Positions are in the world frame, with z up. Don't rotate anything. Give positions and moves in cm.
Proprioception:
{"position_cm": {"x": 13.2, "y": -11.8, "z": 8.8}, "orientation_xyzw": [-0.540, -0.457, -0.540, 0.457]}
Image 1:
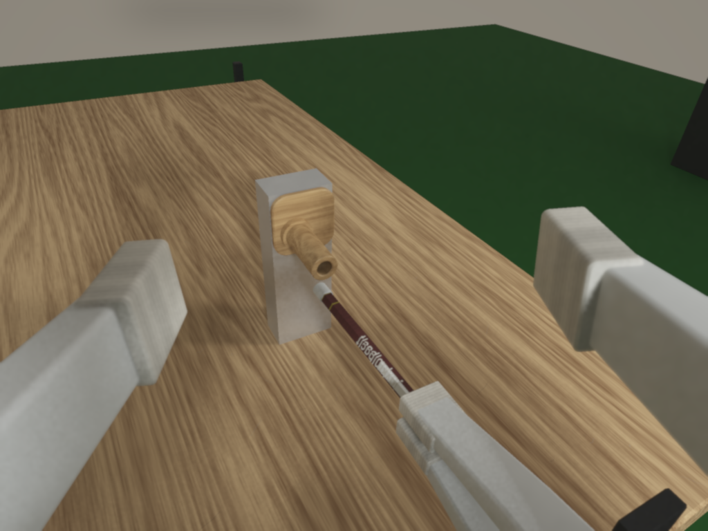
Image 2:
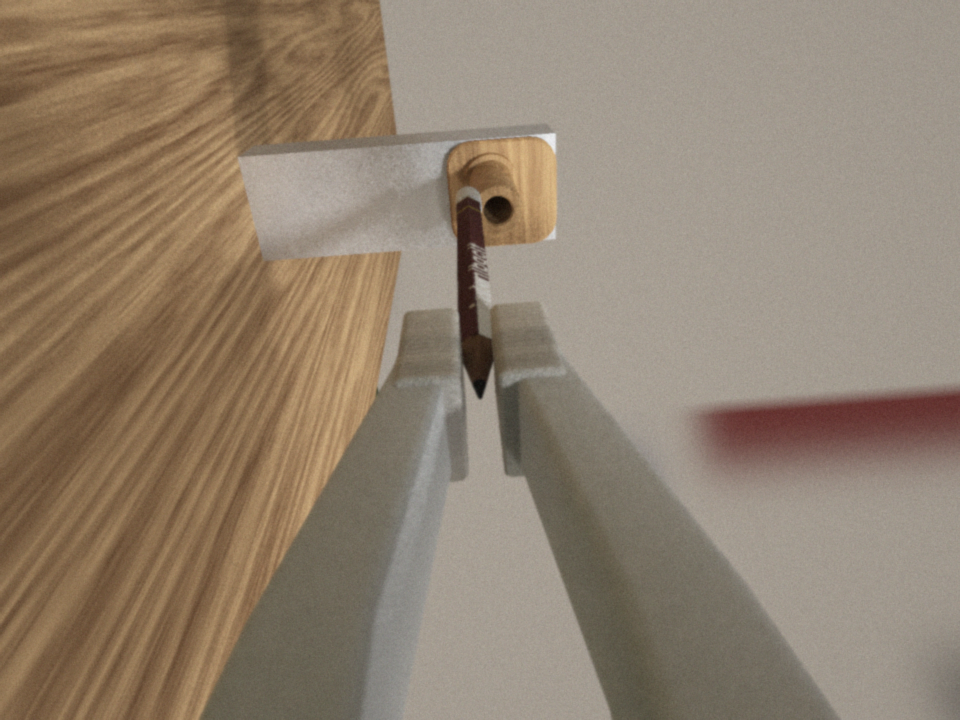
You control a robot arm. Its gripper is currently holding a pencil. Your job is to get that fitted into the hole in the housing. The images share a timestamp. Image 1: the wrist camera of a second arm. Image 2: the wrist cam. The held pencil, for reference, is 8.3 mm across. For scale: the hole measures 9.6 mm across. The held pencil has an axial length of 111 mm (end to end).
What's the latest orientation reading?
[-0.540, -0.457, -0.540, 0.457]
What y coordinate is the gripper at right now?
-11.8
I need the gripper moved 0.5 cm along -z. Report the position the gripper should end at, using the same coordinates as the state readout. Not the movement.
{"x": 13.2, "y": -11.8, "z": 8.3}
